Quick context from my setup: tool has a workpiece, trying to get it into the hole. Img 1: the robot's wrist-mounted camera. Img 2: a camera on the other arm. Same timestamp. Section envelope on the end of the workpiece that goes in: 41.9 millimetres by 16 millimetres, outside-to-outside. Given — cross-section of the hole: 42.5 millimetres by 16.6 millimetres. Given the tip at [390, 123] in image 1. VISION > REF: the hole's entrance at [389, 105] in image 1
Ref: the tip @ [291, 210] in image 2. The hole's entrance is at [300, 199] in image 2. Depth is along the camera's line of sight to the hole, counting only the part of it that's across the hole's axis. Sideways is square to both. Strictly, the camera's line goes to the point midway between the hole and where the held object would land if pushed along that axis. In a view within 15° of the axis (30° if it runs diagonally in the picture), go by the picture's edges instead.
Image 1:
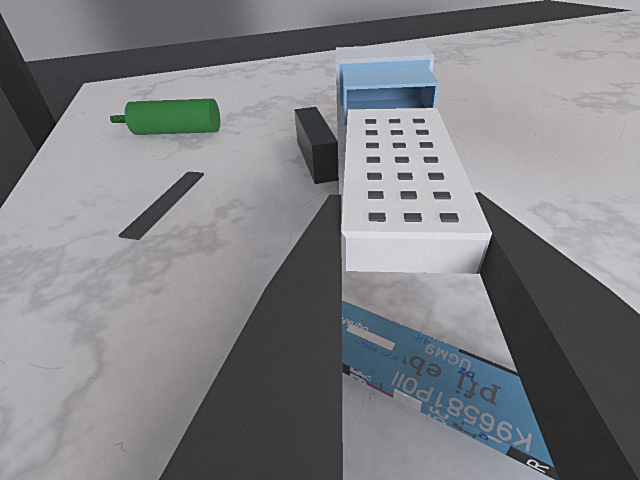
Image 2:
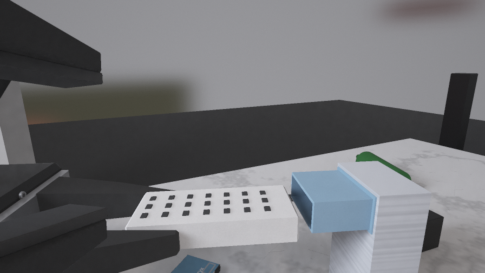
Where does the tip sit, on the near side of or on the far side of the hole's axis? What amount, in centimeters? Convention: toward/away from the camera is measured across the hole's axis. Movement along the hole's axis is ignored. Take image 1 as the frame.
far side, 0.69 cm
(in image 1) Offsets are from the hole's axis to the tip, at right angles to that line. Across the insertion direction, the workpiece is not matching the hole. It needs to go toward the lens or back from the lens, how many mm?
Toward the lens, 6.9 mm.
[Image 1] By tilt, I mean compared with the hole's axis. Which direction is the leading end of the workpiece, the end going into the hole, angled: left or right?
right
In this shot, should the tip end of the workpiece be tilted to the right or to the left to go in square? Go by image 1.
It should be tilted to the left.
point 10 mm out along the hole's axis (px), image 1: [391, 112]
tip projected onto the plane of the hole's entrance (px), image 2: [300, 209]
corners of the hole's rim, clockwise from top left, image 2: [291, 174], [312, 203], [311, 230], [291, 196]
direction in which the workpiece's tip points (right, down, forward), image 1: [0.08, -0.64, 0.77]
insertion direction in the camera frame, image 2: [1.00, -0.03, 0.09]
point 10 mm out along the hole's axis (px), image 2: [285, 200]
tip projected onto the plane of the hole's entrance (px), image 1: [389, 119]
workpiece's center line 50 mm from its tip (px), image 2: [213, 214]
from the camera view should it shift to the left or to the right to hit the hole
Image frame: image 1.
to the right
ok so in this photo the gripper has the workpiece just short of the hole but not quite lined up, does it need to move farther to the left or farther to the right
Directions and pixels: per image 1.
farther to the right
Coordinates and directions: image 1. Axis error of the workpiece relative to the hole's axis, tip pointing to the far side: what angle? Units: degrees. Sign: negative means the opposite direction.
0
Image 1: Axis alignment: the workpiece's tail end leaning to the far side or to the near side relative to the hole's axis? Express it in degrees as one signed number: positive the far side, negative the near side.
0
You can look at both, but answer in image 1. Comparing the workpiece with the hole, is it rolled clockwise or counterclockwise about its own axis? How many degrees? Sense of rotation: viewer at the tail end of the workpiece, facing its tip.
clockwise, 1°
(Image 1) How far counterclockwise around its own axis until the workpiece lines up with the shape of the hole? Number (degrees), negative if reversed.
1
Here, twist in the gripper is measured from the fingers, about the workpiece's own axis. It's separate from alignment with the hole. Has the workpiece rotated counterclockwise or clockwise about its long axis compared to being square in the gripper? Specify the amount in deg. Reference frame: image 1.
0°
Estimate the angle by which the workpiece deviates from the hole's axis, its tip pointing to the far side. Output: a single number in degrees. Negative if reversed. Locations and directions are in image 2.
-2
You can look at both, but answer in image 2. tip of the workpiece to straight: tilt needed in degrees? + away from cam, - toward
+2°
